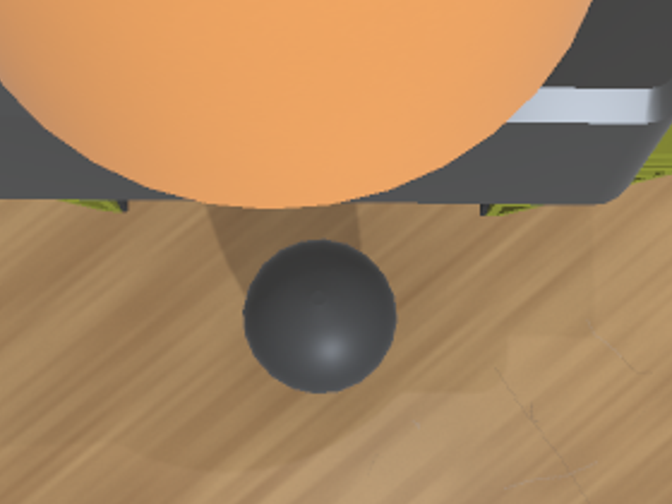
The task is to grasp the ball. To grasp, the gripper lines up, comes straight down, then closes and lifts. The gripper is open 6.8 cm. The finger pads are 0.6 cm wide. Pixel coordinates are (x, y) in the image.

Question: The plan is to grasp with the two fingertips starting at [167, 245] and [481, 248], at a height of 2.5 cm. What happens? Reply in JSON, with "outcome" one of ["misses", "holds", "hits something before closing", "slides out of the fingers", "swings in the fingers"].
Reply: {"outcome": "slides out of the fingers"}
